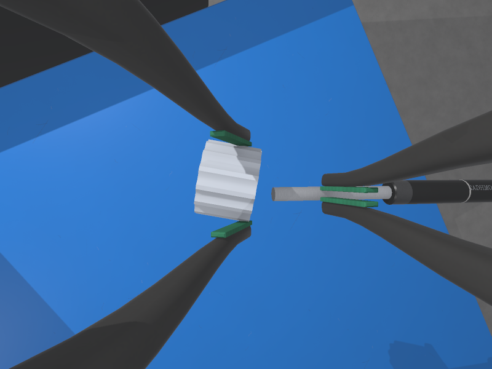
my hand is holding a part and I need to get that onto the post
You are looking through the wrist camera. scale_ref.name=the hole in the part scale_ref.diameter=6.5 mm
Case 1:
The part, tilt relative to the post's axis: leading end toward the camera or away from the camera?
Toward

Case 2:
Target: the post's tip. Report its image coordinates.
x=273, y=194

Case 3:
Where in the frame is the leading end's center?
x=254, y=185

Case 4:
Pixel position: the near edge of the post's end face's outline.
x=275, y=194

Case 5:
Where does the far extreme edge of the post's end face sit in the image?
x=271, y=194

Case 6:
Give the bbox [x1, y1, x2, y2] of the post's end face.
[271, 187, 275, 201]

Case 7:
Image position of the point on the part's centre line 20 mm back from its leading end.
x=209, y=177

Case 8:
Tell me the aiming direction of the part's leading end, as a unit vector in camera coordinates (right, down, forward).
[0.98, 0.18, 0.03]

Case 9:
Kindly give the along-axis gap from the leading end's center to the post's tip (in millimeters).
8.3 mm

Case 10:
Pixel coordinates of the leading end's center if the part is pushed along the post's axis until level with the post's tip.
x=273, y=185

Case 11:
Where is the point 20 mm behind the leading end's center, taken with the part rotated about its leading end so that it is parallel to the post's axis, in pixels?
x=208, y=186
